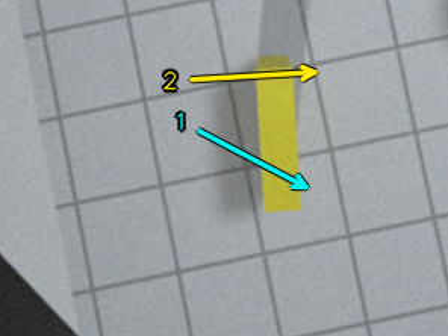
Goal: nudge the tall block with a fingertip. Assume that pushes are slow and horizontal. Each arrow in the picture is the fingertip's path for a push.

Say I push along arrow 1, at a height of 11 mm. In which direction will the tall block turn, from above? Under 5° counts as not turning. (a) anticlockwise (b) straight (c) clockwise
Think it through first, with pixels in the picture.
The push goes from (199, 131) to (305, 187).
In the picture, it goes mostly right.
The center of mass is at (276, 124). Projected to the push's height, it's at (275, 115).
The push's line passes below the center of mass.
Pushing right, below the center of mass, turns it counterclockwise.
Answer: a
